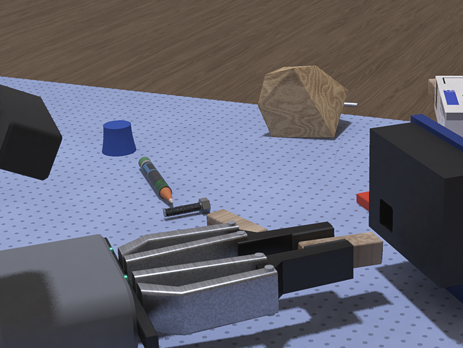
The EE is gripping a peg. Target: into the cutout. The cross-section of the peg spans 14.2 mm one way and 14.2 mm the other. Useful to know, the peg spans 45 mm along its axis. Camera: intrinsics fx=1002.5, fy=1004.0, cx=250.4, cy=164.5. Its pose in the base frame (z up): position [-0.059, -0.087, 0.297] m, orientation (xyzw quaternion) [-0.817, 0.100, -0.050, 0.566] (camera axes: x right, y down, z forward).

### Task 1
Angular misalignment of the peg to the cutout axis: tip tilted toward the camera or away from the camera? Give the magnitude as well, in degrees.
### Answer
away, 2°
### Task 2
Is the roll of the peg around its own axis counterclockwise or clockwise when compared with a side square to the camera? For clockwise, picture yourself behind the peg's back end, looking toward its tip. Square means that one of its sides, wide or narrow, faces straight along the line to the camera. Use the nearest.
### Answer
clockwise
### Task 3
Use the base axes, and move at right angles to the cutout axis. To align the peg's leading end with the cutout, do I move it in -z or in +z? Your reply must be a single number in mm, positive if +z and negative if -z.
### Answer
12
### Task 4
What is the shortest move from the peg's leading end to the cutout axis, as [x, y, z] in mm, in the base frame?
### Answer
[-1.3, 10.9, 12.5]
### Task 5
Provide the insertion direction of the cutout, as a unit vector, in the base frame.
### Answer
[0.99, 0.12, 0.00]
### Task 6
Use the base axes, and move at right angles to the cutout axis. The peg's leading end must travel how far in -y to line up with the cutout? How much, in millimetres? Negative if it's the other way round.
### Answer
-11
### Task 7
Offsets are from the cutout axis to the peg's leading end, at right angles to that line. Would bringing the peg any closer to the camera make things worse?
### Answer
Yes
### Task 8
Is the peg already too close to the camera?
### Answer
Yes
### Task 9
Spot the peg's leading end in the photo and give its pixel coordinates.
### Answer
(377, 247)
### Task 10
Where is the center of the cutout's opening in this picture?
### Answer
(386, 216)
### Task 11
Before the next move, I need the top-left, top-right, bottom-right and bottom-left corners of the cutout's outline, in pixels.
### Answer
(379, 197), (393, 208), (392, 235), (379, 224)
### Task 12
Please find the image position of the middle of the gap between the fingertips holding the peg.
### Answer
(340, 249)
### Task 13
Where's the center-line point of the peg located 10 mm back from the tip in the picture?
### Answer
(360, 250)
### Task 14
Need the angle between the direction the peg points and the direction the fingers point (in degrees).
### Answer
3°
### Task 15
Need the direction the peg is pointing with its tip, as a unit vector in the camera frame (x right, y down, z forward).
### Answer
[0.94, -0.11, 0.32]
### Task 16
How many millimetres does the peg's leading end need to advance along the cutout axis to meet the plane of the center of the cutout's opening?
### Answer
11 mm
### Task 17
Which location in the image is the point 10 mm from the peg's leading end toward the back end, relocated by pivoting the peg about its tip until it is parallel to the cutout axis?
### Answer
(360, 250)
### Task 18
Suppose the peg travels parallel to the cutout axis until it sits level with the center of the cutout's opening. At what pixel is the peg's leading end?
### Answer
(394, 244)
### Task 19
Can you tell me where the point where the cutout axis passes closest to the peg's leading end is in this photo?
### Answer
(368, 219)
